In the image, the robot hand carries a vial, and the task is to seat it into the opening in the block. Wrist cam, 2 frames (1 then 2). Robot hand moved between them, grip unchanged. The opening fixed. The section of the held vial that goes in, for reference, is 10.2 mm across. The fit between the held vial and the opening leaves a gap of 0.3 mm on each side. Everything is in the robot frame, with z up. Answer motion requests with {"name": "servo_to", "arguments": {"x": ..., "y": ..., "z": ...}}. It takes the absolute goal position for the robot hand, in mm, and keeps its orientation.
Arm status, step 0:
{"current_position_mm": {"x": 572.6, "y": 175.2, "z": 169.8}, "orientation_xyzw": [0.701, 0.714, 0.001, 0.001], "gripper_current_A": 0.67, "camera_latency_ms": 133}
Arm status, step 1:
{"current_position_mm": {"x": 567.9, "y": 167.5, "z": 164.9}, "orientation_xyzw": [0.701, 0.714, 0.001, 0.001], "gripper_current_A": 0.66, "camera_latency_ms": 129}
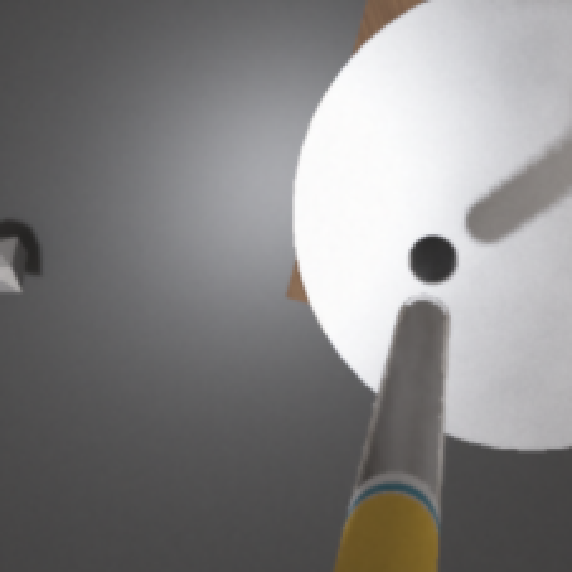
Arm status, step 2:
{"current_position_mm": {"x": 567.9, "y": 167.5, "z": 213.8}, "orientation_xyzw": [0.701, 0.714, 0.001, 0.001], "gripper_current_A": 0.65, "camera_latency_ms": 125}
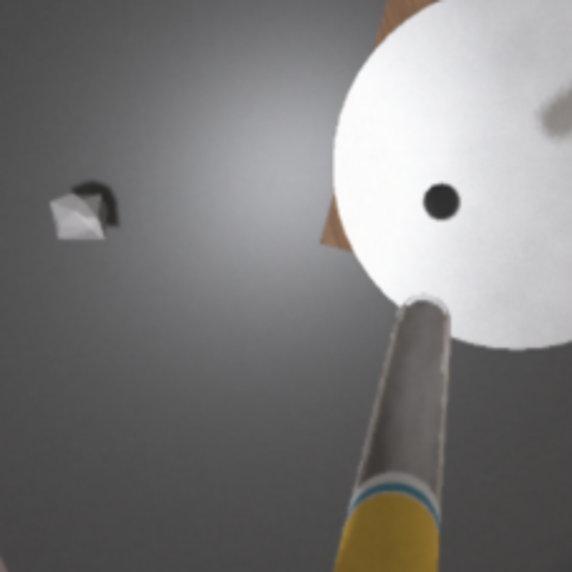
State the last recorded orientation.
[0.701, 0.714, 0.001, 0.001]
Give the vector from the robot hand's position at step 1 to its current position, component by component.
{"x": 0.0, "y": 0.0, "z": 48.9}
